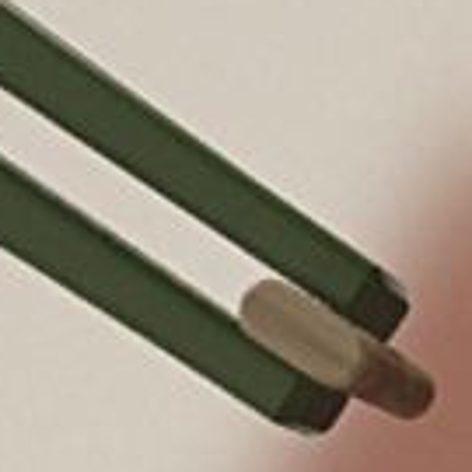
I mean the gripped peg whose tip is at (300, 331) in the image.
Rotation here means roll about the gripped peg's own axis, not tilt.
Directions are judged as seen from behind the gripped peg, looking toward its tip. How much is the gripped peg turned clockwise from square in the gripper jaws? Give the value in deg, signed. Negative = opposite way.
1

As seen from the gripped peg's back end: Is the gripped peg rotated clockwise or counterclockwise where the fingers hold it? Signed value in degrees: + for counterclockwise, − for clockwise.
-1

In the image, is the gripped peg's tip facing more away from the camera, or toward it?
toward
